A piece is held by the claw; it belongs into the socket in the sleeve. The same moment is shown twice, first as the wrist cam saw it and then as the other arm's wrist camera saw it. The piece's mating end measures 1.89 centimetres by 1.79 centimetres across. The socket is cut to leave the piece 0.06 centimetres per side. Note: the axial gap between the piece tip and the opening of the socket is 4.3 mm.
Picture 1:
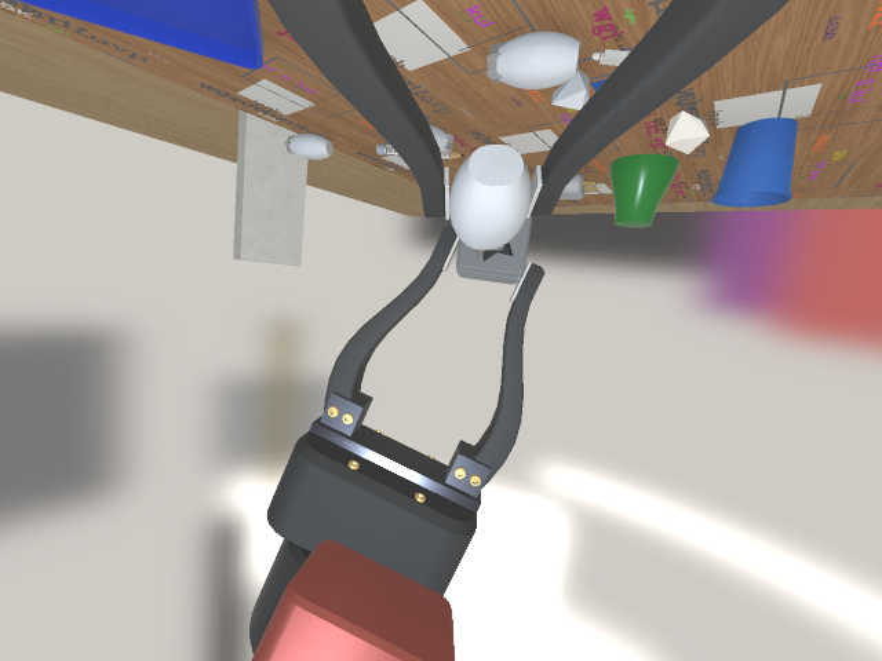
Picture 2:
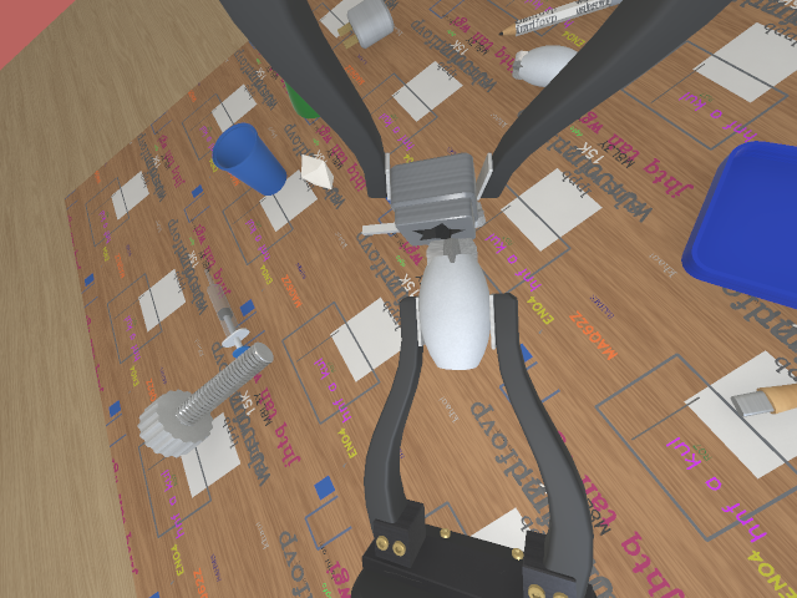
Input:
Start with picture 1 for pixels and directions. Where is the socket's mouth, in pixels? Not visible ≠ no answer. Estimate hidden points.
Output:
(494,239)
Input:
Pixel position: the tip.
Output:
(482,240)
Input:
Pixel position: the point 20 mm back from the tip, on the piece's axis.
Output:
(486,216)
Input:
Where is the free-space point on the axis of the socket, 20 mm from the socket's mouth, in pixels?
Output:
(498,225)
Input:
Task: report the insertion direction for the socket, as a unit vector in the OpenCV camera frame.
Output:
[0.08, 0.02, 1.00]
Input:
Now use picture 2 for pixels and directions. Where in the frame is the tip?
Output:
(450,240)
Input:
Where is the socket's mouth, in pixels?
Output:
(437,233)
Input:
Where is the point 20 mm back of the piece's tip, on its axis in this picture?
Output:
(453,291)
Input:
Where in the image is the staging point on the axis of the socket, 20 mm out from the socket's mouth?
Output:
(439,282)
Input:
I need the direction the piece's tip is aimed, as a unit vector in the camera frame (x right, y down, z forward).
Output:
[-0.06, -1.00, -0.07]
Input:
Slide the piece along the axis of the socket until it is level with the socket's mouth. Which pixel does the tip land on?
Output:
(450,229)
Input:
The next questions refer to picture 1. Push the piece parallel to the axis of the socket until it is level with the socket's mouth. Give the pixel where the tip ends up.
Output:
(481,243)
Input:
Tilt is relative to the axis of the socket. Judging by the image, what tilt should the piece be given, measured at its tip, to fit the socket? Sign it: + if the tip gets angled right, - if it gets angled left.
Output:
3°
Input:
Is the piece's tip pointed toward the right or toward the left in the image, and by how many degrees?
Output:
Toward the left, 3°
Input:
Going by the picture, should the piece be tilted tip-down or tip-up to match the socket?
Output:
tip-up
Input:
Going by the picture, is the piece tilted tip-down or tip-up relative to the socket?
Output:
tip-down
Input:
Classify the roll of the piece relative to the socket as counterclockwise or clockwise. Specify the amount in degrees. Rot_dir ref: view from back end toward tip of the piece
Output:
9° counterclockwise
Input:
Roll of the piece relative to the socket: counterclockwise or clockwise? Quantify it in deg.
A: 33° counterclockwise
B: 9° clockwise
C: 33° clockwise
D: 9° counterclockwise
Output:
D
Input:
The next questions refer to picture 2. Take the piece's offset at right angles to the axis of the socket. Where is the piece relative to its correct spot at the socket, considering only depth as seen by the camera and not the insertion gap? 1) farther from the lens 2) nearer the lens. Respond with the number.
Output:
2
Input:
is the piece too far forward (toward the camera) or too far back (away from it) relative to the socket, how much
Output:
too far forward, 3.2 mm
